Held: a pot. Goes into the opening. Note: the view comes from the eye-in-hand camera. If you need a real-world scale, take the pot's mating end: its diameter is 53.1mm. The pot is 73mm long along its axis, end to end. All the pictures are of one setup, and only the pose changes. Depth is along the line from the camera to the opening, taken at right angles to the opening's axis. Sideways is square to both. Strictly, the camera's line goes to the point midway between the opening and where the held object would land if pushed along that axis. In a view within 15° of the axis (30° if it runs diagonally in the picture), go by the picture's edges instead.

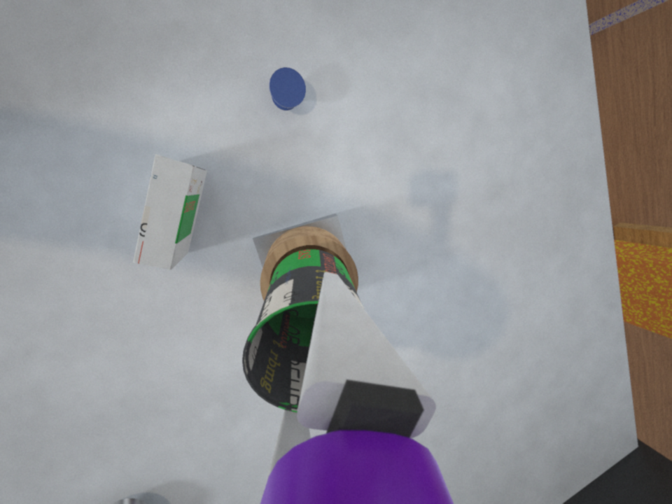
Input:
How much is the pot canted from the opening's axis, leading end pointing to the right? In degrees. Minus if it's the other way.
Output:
3.3
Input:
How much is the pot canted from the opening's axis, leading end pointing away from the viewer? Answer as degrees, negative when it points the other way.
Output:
-6.8
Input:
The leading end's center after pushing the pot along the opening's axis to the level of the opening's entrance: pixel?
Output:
(310, 283)

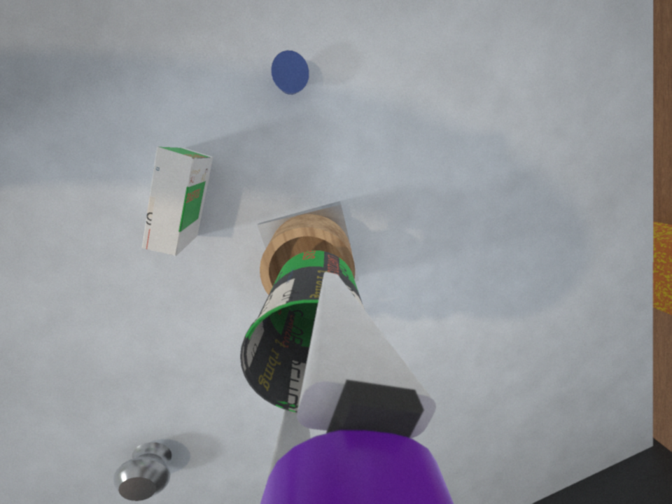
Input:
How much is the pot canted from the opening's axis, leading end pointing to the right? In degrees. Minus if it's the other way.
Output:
0.0
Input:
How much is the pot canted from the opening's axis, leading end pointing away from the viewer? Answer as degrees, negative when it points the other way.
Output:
0.0
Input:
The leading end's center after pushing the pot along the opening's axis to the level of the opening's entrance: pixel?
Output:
(316, 279)

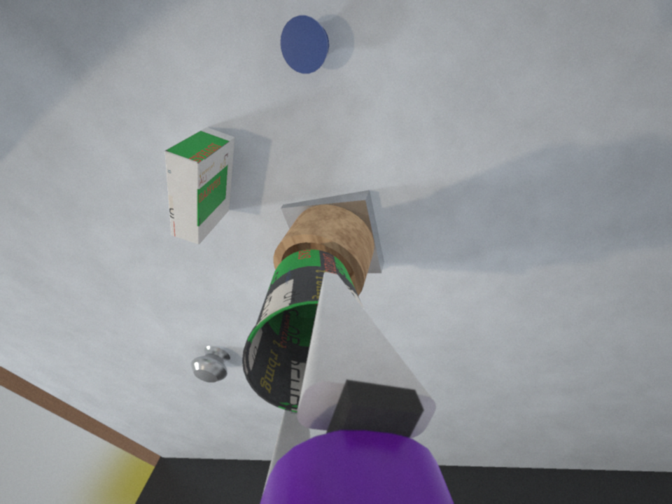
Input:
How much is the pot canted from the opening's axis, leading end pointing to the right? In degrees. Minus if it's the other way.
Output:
-12.9
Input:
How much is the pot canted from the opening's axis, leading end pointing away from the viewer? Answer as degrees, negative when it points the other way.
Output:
25.4
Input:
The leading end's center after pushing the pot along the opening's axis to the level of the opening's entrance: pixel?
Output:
(317, 273)

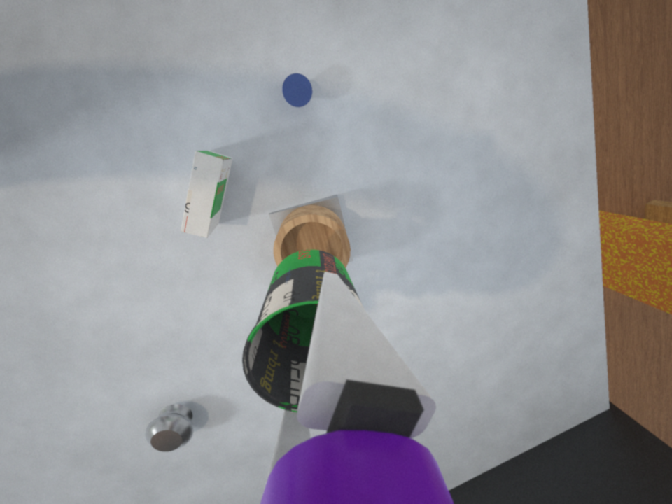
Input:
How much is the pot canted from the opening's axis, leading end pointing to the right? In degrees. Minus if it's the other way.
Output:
-2.1
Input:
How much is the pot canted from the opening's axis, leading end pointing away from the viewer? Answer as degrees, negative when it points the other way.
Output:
-0.5
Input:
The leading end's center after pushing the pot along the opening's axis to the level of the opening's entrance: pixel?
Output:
(312, 252)

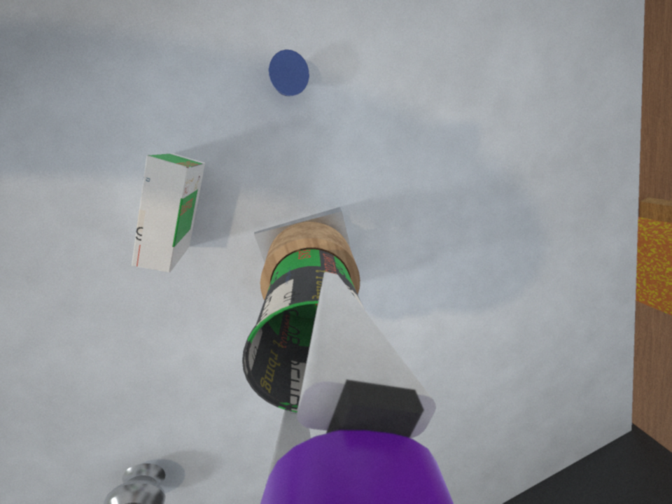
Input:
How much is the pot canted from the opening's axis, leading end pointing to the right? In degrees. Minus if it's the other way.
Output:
0.0
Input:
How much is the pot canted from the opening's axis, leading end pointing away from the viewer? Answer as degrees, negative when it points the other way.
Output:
0.0
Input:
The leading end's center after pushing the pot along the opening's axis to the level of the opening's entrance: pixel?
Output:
(311, 285)

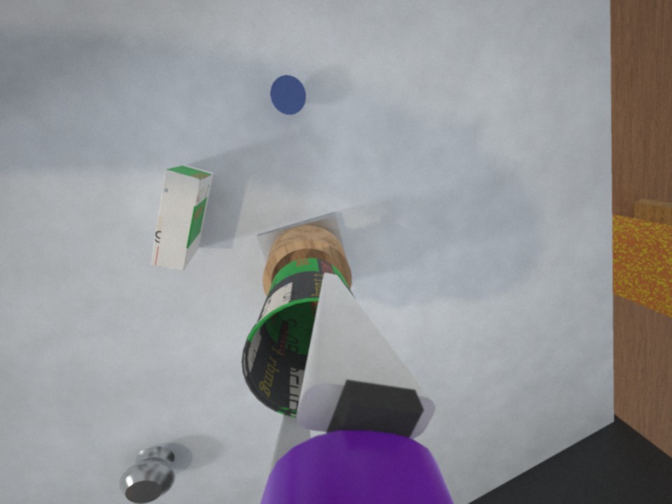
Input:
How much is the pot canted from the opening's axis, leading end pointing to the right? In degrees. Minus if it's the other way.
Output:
-0.9
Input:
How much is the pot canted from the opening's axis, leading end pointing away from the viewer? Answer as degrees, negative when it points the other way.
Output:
5.3
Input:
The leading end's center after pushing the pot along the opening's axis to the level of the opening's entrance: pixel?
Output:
(308, 278)

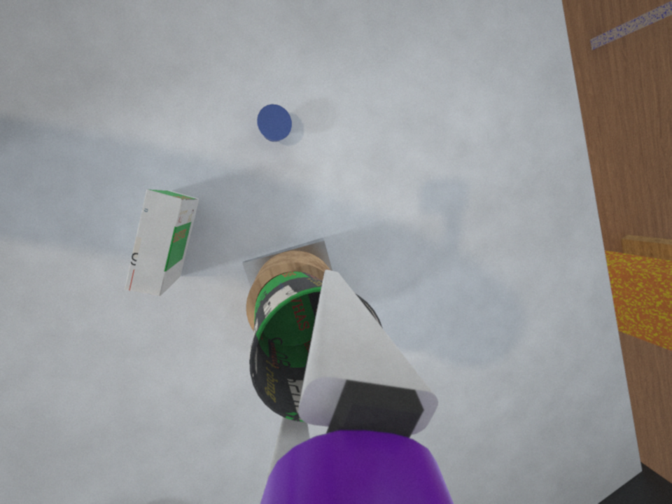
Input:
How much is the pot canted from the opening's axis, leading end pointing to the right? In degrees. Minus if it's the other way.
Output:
-10.6
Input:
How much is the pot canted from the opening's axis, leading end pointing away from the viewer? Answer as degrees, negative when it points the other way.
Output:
7.3
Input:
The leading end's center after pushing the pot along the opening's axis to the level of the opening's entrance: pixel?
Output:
(294, 304)

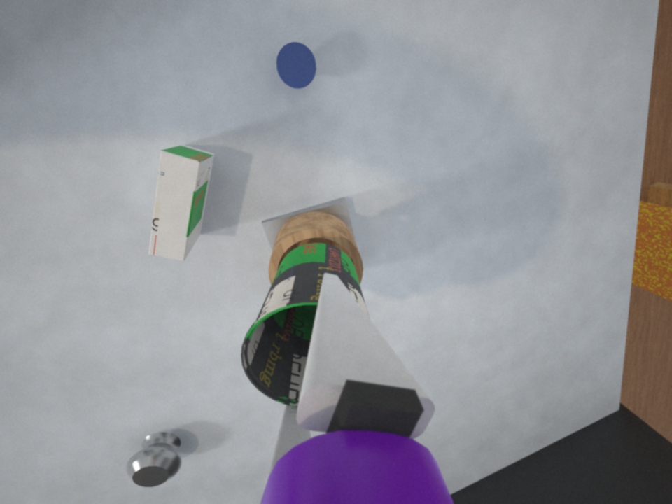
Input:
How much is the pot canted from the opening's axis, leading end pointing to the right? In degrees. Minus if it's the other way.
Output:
3.4
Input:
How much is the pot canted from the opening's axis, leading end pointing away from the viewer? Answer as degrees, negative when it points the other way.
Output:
0.4
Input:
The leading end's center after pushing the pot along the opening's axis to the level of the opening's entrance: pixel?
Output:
(316, 269)
